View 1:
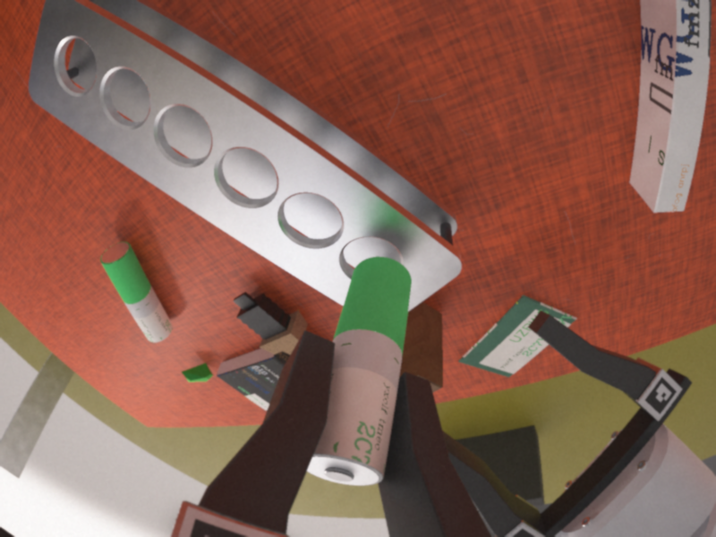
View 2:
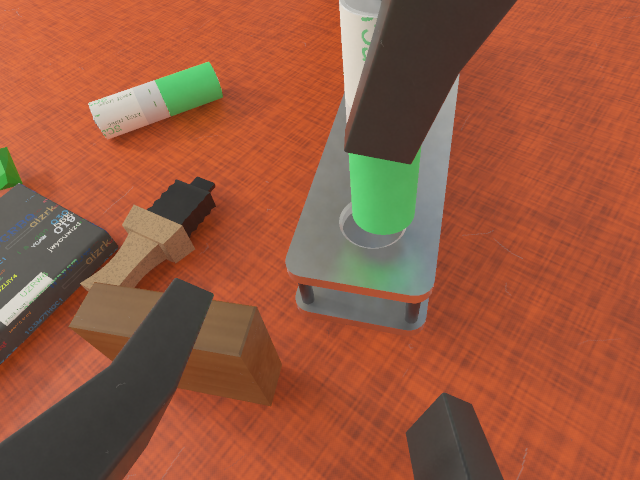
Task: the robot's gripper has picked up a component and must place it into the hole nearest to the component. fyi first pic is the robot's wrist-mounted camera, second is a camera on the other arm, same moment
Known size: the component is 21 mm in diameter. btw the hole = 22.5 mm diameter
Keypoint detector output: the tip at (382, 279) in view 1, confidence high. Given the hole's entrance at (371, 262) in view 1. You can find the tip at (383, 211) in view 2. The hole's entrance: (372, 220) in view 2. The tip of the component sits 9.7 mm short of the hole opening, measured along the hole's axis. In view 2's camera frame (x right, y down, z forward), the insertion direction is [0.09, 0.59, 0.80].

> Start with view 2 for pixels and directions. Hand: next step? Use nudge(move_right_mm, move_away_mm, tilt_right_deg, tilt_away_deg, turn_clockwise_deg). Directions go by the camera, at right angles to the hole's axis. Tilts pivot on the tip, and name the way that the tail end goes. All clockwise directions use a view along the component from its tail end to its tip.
nudge(-3.5, 3.8, 1, -3, 0)
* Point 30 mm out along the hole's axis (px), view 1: (360, 323)
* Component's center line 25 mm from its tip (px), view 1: (370, 333)
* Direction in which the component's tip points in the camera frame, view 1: [0.18, -0.64, 0.74]
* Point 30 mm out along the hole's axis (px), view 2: (373, 160)
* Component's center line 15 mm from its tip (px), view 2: (383, 179)
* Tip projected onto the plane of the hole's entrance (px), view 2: (382, 229)
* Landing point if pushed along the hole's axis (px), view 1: (384, 261)
